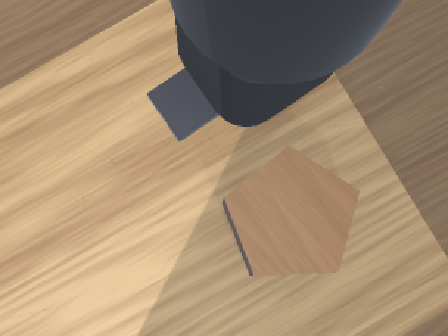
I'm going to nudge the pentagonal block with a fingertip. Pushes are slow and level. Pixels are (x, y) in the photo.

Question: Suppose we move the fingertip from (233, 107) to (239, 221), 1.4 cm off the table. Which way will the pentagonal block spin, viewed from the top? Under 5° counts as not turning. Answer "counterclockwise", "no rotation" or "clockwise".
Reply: counterclockwise

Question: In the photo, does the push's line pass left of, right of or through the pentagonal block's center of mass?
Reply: Left of it

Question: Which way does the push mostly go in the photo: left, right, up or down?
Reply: down
